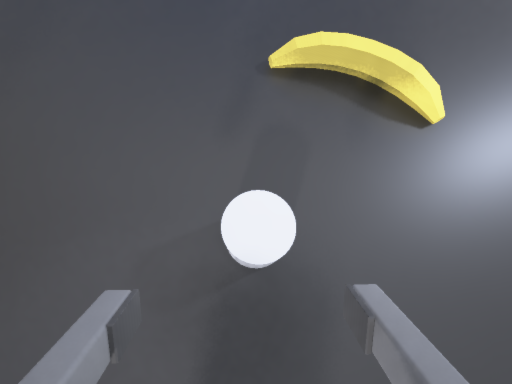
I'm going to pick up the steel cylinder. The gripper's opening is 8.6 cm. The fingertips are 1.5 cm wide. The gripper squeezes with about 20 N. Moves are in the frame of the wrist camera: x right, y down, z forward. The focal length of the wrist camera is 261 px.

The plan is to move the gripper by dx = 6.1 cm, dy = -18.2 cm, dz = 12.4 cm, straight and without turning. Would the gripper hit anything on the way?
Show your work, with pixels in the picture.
Path of the gripper's tip: (244, 302) to (318, 41)
Height above the table: 7.3 cm to 1.8 cm
After 19.9 cm, a finger hits the banana at (379, 56).
Answer: Yes

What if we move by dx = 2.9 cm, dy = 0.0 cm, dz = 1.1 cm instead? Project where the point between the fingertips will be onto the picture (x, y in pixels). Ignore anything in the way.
(306, 292)

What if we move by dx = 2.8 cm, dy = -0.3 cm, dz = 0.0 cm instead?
(310, 296)
